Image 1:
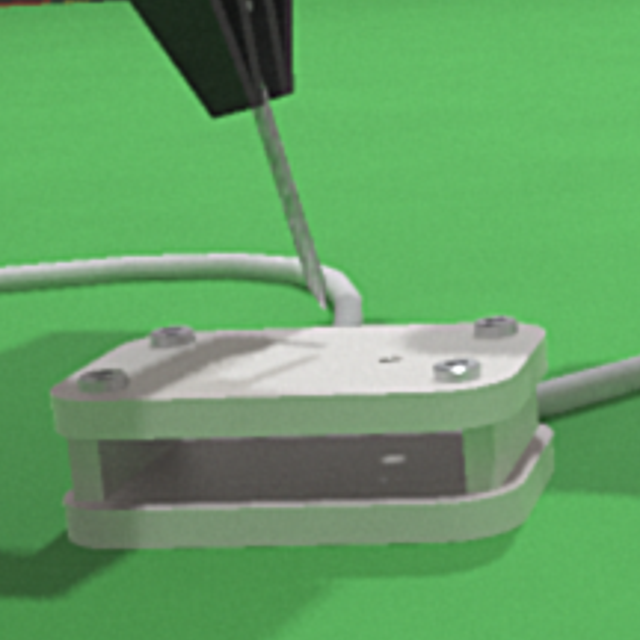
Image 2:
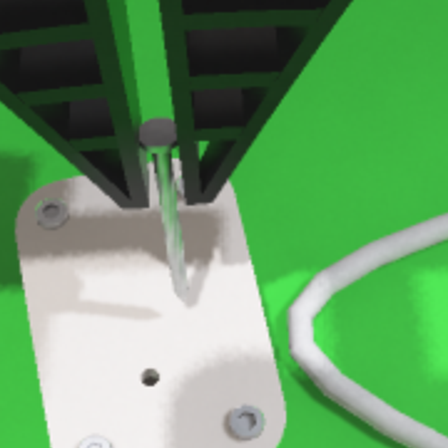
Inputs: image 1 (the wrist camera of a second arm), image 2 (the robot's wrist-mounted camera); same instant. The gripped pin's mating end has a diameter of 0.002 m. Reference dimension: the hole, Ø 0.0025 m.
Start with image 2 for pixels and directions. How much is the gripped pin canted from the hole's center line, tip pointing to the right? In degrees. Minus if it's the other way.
+3.0
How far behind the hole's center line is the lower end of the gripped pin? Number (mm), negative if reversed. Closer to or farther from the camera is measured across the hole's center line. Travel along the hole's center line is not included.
+9
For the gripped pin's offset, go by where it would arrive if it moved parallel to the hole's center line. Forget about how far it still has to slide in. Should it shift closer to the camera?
Yes
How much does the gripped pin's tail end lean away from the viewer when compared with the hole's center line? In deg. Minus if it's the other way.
+11.7
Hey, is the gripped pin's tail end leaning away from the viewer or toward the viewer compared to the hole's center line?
away
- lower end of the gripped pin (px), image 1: (324, 309)
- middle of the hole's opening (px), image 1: (390, 359)
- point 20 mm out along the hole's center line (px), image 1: (373, 163)
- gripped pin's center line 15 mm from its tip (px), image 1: (281, 170)
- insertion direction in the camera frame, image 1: [0.05, 0.98, 0.21]
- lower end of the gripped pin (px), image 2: (182, 301)
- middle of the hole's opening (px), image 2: (149, 377)
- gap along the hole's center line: 4 mm
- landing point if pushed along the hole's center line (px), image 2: (182, 312)
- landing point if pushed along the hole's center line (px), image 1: (328, 348)
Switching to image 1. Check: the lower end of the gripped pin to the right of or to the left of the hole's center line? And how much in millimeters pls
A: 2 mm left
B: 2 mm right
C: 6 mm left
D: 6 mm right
C
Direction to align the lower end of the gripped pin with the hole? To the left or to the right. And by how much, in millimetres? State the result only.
6 mm right
